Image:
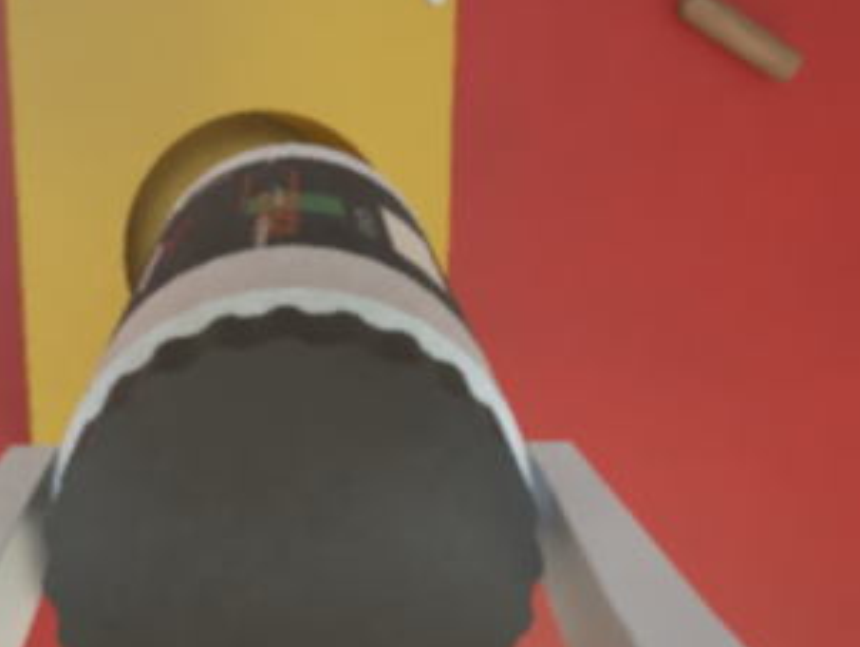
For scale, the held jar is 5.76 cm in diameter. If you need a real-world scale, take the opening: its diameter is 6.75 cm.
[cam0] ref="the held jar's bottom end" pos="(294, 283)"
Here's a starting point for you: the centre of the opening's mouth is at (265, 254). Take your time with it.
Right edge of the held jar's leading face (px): (422, 285)
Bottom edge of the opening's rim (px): (268, 390)
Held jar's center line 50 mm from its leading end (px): (294, 359)
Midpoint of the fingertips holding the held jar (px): (294, 483)
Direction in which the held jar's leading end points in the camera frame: [-0.05, -0.36, 0.93]
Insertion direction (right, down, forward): [-0.26, -0.25, 0.93]
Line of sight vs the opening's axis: 13 degrees
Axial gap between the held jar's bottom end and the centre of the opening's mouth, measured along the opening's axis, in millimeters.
Unclear from nearly end-on: probably 25 to 55 mm. A look from the side would settle it.
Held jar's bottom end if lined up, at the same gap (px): (303, 278)
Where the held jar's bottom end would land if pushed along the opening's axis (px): (256, 258)
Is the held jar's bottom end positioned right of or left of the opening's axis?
Left
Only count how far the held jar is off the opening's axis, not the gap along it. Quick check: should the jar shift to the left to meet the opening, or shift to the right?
It should shift to the right.
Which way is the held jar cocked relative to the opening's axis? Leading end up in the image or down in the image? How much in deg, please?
Up, 6 degrees
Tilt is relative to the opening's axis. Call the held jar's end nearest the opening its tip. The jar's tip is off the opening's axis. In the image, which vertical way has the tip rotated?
Up
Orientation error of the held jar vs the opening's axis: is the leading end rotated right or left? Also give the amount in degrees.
Right, 12 degrees
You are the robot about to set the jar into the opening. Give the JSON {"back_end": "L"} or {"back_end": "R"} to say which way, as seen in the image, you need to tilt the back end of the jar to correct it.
{"back_end": "R"}
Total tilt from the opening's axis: 14 degrees
